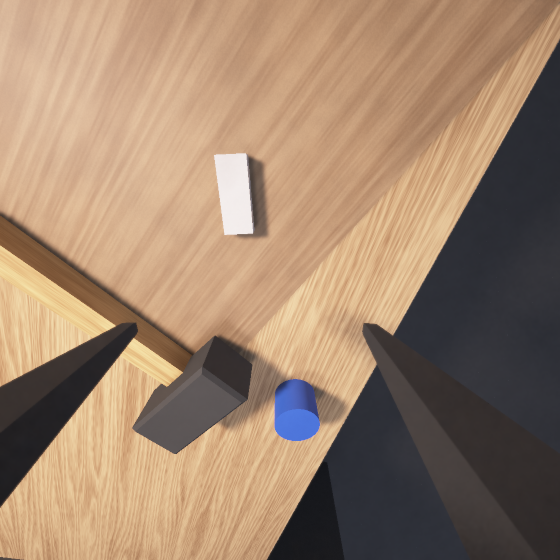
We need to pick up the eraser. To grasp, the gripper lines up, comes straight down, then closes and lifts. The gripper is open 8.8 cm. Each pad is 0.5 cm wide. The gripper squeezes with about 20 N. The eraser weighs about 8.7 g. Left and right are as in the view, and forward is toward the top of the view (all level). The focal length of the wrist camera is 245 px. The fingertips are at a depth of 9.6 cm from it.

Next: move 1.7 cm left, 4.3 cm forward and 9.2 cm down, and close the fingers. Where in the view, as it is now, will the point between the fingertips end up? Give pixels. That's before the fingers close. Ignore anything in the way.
(236, 196)

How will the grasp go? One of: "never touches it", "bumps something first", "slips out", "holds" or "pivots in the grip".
holds

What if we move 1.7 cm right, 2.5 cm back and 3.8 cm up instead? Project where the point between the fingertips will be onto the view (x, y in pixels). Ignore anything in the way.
(302, 474)

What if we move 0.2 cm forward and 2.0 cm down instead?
(254, 299)

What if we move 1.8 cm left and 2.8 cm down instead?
(219, 296)

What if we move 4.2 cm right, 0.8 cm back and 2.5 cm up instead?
(378, 393)

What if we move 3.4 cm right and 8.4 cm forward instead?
(366, 55)

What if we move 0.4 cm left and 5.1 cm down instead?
(253, 278)

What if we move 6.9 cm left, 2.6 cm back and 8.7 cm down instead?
(172, 292)

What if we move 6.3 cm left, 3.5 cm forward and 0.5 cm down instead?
(70, 235)
